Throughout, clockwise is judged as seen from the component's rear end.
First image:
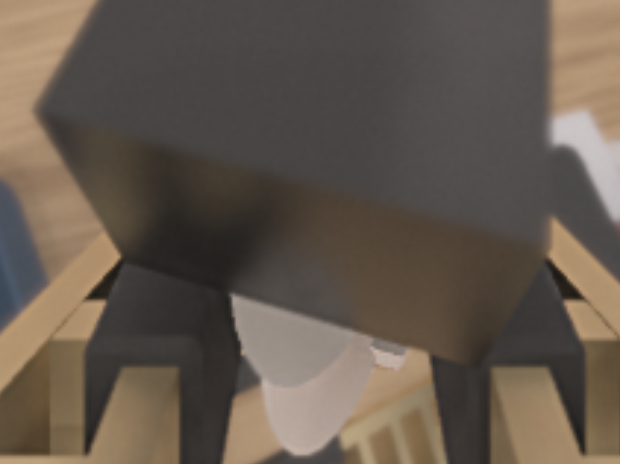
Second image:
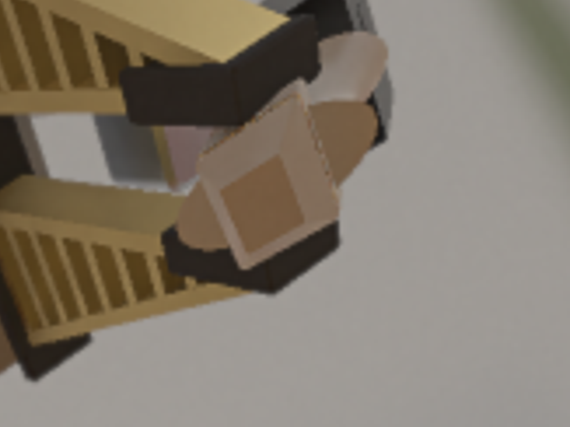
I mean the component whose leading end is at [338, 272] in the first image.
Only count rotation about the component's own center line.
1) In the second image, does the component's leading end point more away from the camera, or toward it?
Toward
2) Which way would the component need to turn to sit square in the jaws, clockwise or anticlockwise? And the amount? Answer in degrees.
14 degrees anticlockwise
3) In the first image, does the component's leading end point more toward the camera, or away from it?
Away
